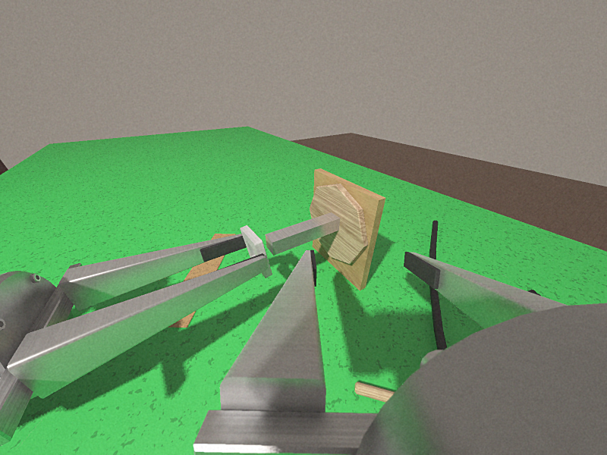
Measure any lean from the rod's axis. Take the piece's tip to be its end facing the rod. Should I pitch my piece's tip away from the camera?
Yes.

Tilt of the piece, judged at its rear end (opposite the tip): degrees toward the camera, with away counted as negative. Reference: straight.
-3°

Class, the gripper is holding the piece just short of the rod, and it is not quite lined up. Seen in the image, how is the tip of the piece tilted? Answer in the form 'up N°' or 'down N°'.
up 5°

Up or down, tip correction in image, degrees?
Down 5°

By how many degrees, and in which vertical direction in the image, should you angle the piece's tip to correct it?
5° down
